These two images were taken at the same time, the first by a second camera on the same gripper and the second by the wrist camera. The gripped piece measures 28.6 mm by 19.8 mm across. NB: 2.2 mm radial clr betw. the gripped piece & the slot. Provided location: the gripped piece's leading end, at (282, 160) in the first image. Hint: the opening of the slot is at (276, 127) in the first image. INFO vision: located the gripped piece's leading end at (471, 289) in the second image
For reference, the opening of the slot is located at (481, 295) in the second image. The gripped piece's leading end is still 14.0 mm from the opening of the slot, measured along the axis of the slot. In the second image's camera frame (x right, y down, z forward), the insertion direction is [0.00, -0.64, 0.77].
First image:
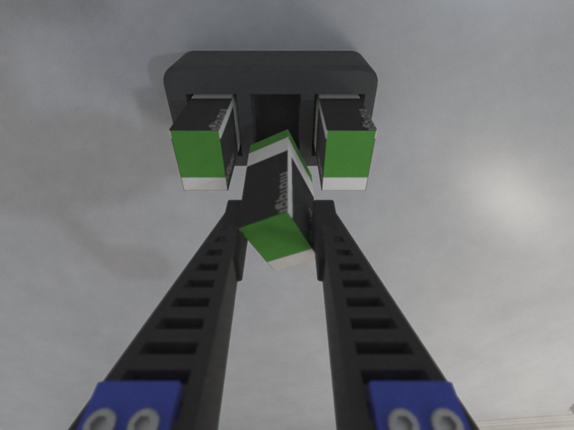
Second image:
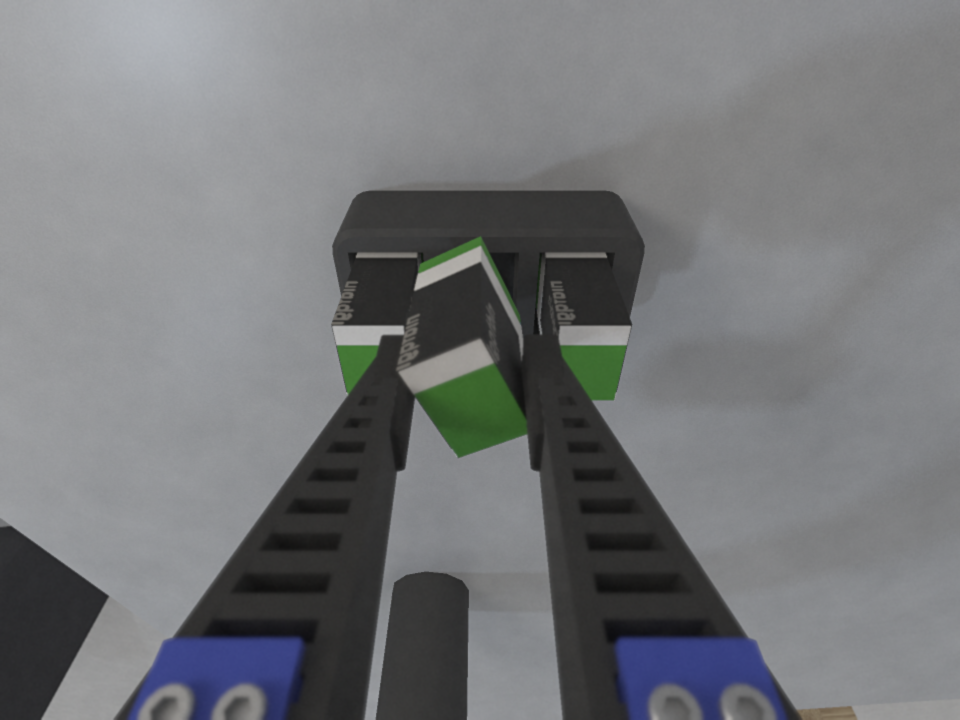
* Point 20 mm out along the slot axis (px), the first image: (275, 144)
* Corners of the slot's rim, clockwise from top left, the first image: (250, 94), (300, 94), (299, 156), (254, 156)
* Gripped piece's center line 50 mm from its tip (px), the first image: (280, 234)
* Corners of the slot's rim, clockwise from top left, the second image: (443, 252), (519, 252), (514, 334), (447, 334)
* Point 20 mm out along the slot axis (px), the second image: (481, 331)
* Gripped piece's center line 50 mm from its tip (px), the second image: (468, 390)
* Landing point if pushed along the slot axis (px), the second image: (472, 266)
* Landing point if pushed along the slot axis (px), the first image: (282, 147)
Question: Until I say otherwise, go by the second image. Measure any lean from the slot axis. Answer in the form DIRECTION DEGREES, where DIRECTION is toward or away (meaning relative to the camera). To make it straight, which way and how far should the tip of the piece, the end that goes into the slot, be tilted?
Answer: toward 5
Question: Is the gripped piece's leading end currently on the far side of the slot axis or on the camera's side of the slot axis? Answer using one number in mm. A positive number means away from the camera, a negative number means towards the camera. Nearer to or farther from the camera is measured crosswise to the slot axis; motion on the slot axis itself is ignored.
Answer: -11
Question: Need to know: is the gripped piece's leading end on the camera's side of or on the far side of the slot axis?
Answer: Camera's side
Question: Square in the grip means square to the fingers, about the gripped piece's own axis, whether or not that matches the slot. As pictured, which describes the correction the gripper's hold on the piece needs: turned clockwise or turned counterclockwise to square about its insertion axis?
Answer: It needs to be turned clockwise.
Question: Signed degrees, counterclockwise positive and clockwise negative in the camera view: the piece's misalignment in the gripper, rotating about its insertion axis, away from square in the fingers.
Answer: 25°
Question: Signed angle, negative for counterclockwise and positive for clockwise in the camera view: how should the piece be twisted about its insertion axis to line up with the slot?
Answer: 25°
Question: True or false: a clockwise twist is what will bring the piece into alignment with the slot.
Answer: True
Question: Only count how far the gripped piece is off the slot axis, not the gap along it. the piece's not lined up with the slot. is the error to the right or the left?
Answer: to the left
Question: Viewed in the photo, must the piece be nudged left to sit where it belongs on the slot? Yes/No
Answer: No
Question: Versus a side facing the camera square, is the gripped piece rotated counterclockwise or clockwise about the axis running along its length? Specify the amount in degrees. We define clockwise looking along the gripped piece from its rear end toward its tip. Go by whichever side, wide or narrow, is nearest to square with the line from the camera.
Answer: Counterclockwise, 27°
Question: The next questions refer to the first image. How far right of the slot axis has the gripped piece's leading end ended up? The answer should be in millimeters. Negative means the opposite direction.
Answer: 4
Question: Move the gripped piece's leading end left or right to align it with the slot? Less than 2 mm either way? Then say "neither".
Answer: Left
